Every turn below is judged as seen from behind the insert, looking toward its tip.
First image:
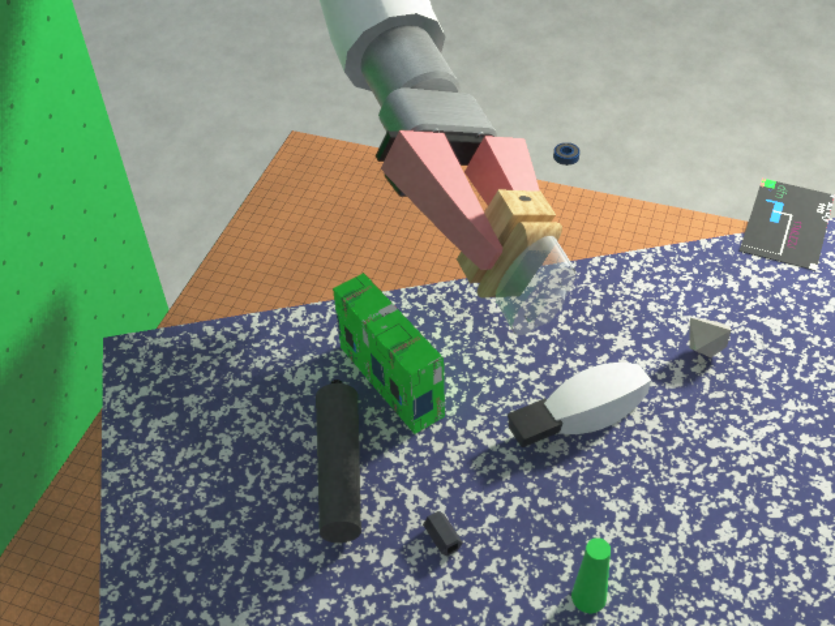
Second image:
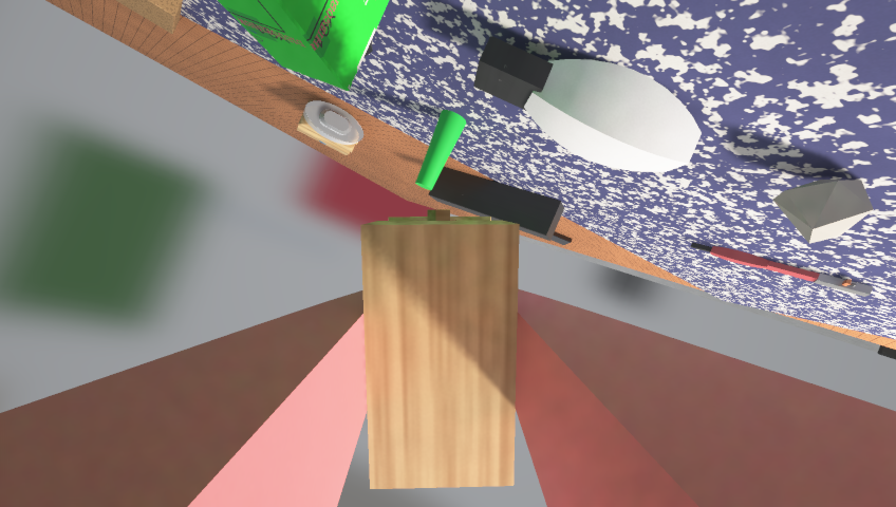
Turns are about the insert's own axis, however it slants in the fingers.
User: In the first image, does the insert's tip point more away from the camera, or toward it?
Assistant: Toward

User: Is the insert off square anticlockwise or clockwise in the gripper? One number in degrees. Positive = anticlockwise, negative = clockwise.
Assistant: 0
